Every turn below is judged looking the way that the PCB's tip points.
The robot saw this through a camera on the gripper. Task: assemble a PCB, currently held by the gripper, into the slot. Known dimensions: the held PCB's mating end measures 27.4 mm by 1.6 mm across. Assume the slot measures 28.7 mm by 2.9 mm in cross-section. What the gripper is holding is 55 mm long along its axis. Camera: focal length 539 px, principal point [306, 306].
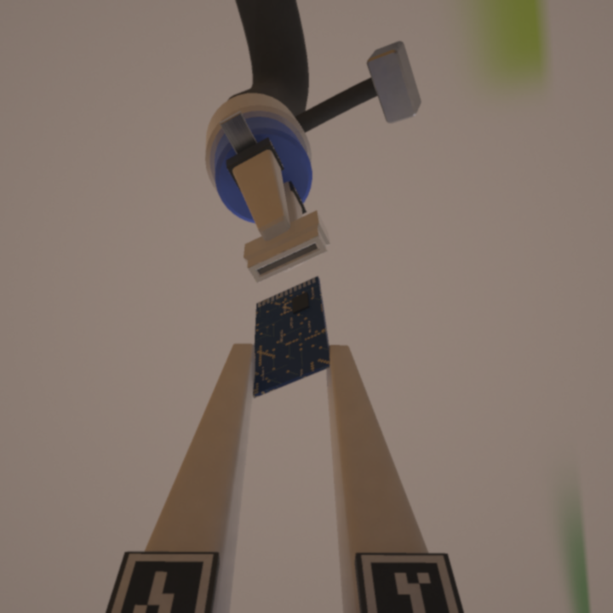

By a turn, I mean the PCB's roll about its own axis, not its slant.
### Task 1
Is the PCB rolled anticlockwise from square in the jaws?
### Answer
yes
